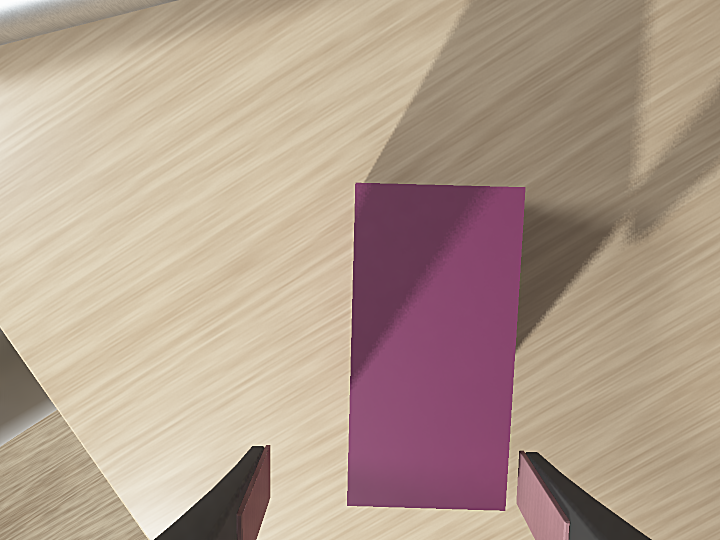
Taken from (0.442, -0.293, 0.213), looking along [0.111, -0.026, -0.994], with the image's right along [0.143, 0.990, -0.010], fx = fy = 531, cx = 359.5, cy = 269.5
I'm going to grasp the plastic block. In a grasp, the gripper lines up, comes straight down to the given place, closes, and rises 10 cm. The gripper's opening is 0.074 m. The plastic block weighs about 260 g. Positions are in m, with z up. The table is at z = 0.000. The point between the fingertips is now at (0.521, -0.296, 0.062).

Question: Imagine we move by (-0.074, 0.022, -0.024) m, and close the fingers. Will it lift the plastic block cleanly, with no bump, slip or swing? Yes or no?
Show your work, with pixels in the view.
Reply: Open fingertips: (313, 214) and (539, 219)
Their height above the table: 0.038 m
Way in: clear.
The fingers overlap it by 0.031 m from their tips.
Width at the pads: 0.045 m
Once gripped, the pads press on it head-on.
Weight: about 260 g
Center of mass: (420, 325), 0.037 m horizontally from the middle of where it's gripped
The pads can hold that.
Answer: Yes

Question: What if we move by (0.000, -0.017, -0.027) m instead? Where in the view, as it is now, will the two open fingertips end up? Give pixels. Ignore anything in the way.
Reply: (237, 439) and (447, 444)
